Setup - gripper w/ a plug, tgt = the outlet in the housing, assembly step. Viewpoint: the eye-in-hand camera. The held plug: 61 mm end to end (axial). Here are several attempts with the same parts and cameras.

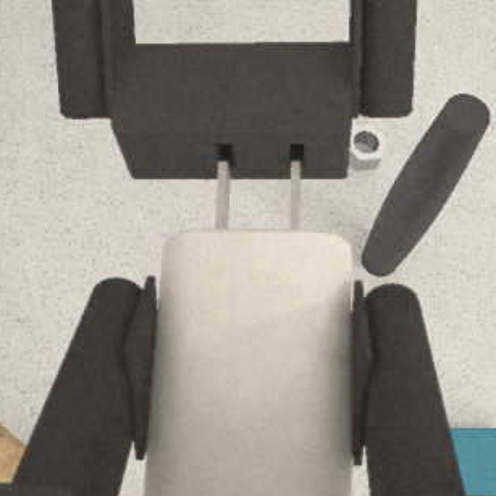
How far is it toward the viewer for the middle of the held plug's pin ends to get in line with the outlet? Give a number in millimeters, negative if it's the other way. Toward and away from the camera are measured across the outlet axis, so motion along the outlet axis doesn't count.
0
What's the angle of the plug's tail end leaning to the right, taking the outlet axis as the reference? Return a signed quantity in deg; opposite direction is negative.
0

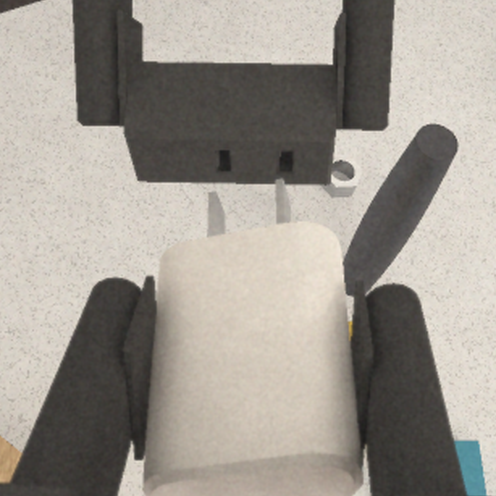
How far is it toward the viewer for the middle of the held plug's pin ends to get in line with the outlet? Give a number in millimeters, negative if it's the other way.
-8
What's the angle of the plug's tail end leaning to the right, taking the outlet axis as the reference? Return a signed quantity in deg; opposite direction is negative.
2

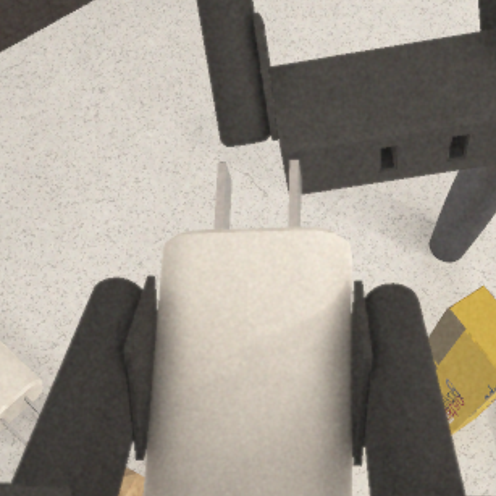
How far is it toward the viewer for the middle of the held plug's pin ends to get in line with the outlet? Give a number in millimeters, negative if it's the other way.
-7
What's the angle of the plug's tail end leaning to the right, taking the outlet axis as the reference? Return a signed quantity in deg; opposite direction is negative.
-8

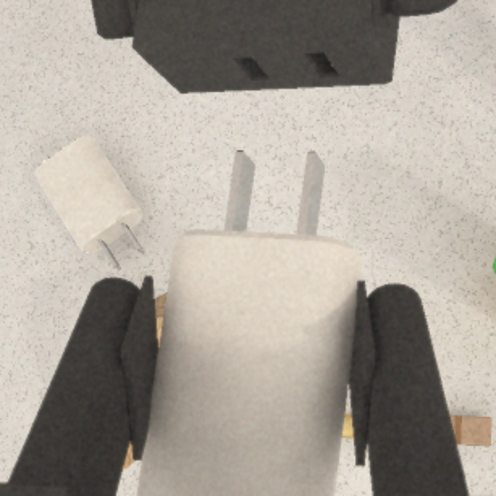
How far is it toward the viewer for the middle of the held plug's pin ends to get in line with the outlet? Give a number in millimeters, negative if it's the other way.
4
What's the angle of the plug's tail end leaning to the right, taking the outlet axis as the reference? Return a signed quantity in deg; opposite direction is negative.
0

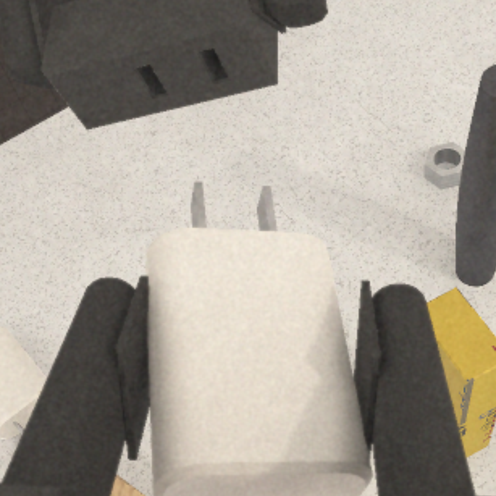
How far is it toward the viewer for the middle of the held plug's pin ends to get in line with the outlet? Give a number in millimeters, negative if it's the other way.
9
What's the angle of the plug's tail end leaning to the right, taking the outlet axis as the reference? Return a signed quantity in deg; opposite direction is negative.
6

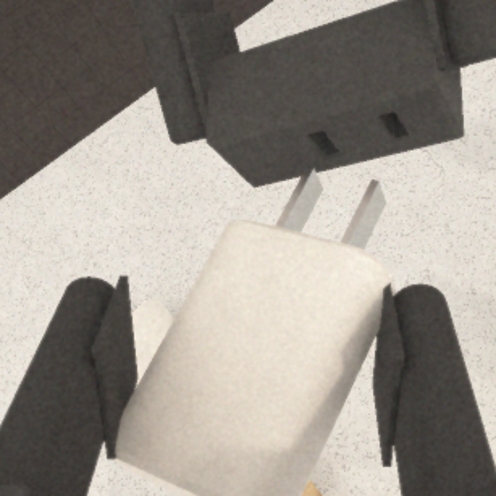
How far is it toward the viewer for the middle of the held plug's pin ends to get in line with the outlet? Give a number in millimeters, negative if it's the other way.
7
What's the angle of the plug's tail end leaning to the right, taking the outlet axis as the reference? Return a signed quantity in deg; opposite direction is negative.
-24
